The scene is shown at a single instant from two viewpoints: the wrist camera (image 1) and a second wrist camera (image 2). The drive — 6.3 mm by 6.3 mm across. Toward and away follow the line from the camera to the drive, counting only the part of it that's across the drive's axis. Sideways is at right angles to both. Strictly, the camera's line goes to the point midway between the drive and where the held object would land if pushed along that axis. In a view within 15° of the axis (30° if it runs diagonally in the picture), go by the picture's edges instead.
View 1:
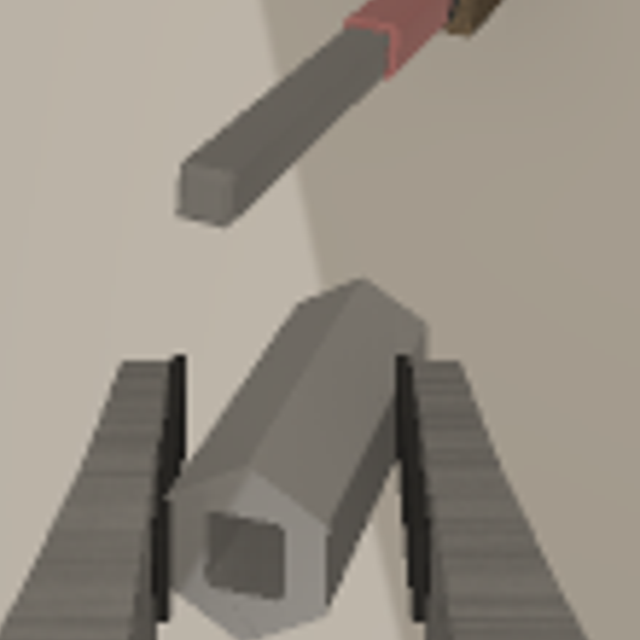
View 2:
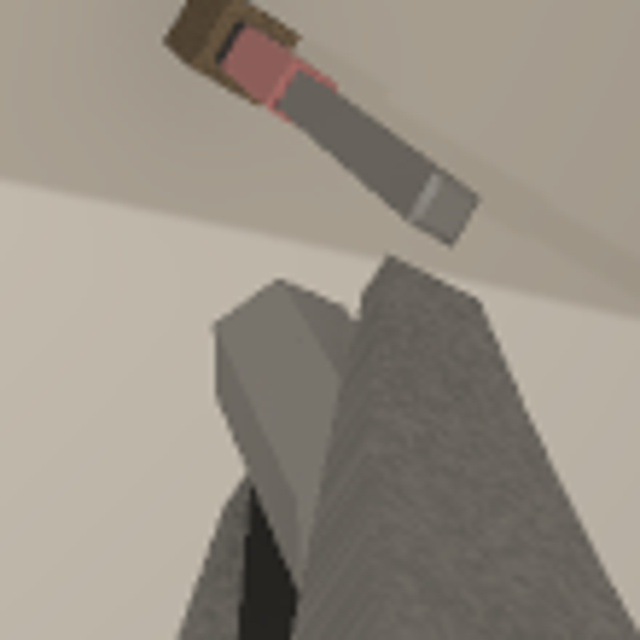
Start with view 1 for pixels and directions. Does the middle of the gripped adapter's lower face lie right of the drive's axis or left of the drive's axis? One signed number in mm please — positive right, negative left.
22.6
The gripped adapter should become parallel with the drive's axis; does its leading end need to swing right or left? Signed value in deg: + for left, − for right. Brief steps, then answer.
Leading end at (361, 348)
30 mm back along its center line: (273, 504)
If it were straight, that would be at (256, 499)
The difference has a component of 16.3 px right
At about 12.06 px/mm, that's 16.3 / 12.06 = 1.4 mm
Its rear end leans asin(1.4 / 30) = 3° that way, so its leading end points left
Answer: -3
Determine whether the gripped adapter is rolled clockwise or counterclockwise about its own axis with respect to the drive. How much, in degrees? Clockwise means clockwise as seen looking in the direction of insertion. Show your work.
Across its leading end, its midline runs from (297, 338) to (427, 358)
Matched to the drive, that would run from (297, 333) to (426, 363)
So it's rolled about 5° counterclockwise
Answer: counterclockwise, 5°
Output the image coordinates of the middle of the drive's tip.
(201, 198)
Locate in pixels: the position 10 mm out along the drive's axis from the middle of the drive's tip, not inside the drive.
(163, 232)
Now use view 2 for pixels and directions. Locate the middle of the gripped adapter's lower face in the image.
(280, 351)
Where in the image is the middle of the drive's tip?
(447, 211)
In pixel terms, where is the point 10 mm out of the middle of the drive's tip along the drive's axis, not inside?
(480, 238)
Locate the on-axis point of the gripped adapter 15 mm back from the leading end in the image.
(315, 414)
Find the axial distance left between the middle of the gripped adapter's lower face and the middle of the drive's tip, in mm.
3.8 mm
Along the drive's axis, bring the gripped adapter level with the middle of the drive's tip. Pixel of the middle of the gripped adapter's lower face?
(271, 338)
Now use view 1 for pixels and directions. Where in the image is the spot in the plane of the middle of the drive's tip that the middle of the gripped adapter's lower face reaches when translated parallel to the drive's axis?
(372, 332)
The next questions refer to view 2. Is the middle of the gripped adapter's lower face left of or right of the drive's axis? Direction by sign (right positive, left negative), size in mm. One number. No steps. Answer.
-19.4
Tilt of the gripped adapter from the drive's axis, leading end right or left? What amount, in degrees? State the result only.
right, 2°
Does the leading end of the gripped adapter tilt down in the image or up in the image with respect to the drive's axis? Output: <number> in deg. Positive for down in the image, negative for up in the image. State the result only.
-3
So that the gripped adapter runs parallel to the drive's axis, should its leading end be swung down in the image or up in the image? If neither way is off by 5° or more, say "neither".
neither
